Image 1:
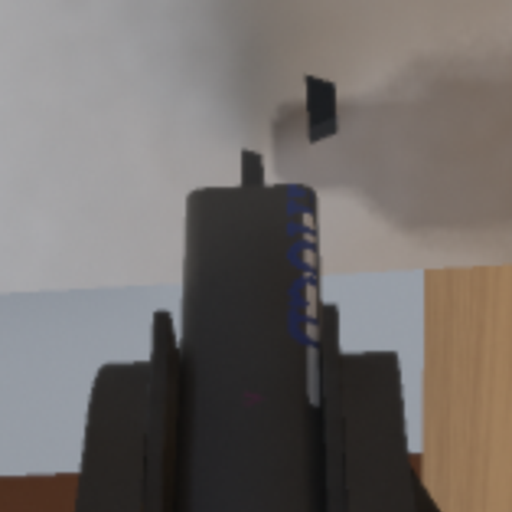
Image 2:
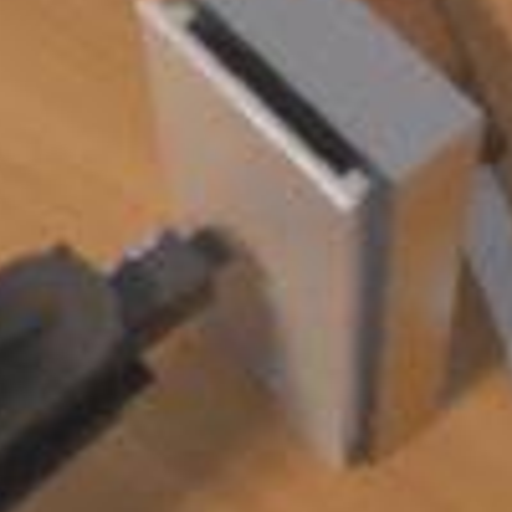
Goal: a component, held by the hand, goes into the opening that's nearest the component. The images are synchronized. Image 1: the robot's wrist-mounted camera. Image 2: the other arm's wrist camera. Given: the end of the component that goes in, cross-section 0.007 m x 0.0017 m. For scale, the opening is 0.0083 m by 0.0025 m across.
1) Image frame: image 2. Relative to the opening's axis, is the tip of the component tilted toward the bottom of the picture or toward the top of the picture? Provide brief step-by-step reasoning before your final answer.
Tip at (224, 241)
10 mm back along its center line: (171, 279)
If it were straight, that would be at (172, 281)
The difference has a component of 2.5 px toward the top of the picture
At about 6.7 px/mm, that's 2.5 / 6.7 = 0.4 mm
Its tail end leans asin(0.4 / 10) = 2° that way, so its tip points toward the bottom of the picture
So: down
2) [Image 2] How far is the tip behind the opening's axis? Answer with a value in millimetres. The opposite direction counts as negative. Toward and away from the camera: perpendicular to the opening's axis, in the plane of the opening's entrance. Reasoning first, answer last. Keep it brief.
Image 2: tip at (224, 241), opening at (258, 268)
Image 1: tip at (254, 174), opening at (321, 109)
Let g be the gap along the axis, d the offset away from image 2's camera, and s the offset downward in image 2
s ≈ -6.5 mm
In image 2 it looks 1.7 mm out along the axis: 0.96 g + 0.27 d = 1.7
In image 1 it looks -6.1 mm across the axis (right is positive): 0.92 d + 0.4 s = -6.1
Solving: g = 2.8 mm, d = -3.8 mm
So: -3.8
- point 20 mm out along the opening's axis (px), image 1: (334, 299)
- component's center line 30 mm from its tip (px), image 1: (254, 491)
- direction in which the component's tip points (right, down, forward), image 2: [0.77, -0.55, 0.33]
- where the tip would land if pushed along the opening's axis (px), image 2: (238, 230)
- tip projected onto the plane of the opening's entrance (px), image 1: (254, 150)
